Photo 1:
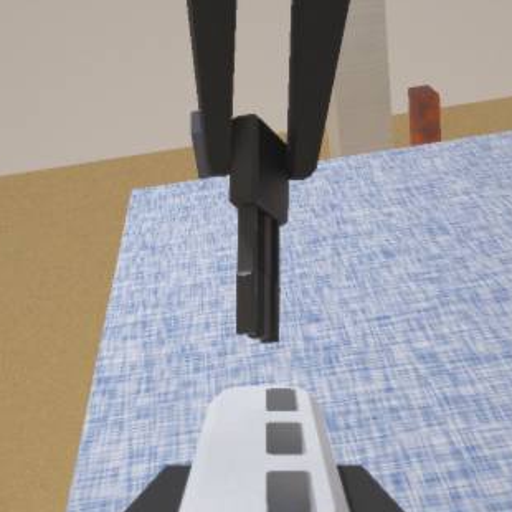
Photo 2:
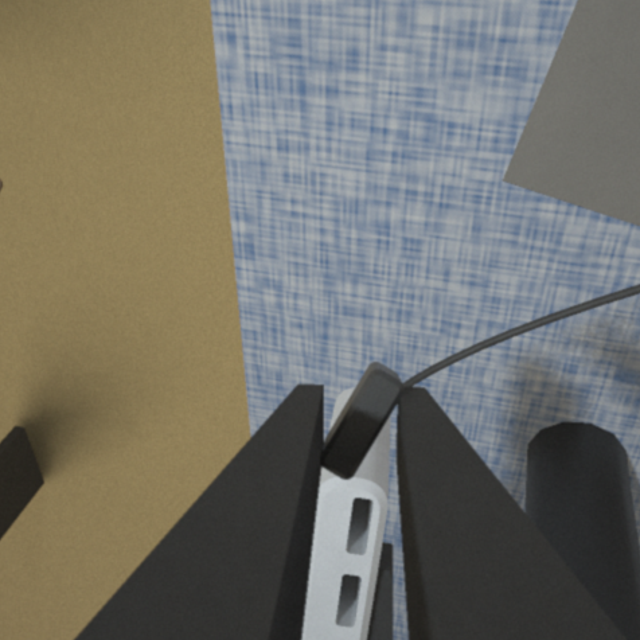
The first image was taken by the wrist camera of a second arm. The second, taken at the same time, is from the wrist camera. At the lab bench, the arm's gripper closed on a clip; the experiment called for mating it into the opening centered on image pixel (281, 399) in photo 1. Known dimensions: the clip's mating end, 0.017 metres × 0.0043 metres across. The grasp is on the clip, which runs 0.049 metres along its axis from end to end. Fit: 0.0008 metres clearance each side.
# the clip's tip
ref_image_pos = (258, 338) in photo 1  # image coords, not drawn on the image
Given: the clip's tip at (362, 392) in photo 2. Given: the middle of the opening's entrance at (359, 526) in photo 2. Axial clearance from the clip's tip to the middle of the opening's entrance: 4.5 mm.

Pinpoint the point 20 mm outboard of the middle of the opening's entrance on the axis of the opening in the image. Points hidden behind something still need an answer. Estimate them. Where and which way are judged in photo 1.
(282, 287)
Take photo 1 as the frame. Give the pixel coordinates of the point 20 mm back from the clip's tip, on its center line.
(259, 252)
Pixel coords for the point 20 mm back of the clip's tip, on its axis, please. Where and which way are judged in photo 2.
(362, 403)
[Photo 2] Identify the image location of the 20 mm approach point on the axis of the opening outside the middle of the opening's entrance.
(355, 574)
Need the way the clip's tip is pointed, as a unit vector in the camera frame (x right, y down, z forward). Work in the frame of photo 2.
[0.02, 0.00, 1.00]
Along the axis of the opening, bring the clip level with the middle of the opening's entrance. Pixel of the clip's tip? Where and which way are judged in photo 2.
(363, 385)
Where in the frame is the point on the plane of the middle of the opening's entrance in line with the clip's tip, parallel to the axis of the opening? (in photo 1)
(258, 358)
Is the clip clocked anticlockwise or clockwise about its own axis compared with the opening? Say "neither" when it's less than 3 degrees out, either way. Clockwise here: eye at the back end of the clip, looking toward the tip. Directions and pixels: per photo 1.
clockwise
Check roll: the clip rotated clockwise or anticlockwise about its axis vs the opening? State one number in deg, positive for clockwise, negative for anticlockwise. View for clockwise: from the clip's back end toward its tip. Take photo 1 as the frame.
23
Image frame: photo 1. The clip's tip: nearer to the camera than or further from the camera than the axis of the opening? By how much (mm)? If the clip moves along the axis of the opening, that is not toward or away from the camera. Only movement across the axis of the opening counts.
further, 43 mm
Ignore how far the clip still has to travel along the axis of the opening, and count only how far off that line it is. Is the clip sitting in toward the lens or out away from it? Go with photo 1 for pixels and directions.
out
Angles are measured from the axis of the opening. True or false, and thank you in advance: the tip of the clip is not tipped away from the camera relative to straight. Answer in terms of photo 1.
True
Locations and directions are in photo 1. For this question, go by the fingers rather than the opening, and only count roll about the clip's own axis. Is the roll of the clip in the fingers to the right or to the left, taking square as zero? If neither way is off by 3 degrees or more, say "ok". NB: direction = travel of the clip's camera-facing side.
left
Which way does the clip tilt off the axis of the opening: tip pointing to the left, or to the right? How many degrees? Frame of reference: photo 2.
left, 1 degree
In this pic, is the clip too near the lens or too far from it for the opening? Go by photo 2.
Too near
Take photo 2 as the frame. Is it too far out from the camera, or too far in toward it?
Too far in toward the camera, 43 mm.
